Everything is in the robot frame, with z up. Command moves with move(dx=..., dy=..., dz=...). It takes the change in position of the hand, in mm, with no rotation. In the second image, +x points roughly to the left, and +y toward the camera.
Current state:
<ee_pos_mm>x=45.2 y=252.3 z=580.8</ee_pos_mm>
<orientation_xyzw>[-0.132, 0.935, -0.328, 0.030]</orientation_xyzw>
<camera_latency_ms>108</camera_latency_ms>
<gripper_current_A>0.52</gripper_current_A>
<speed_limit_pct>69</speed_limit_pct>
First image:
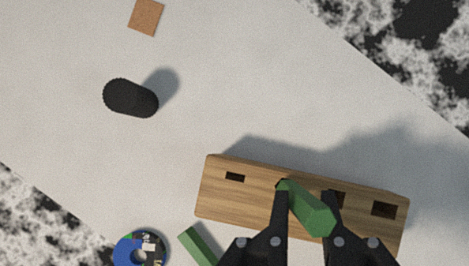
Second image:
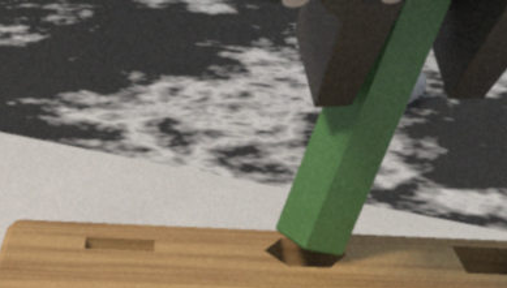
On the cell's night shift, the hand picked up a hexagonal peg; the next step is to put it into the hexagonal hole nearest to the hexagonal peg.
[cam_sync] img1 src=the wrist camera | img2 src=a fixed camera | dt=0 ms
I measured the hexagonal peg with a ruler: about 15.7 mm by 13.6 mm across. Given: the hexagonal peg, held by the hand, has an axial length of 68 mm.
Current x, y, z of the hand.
x=45.2 y=252.3 z=580.8
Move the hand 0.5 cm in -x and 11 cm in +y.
move(dx=-5.0, dy=110.0, dz=0.0)
